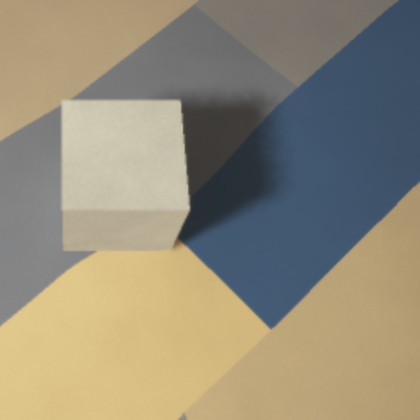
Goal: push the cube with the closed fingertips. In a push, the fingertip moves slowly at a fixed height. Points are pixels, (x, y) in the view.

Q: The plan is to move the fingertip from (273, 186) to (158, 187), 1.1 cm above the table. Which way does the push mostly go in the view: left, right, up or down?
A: left

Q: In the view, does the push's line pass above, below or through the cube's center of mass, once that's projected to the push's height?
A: Through it

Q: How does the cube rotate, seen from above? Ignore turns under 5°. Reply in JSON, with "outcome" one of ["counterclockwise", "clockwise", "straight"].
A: {"outcome": "straight"}
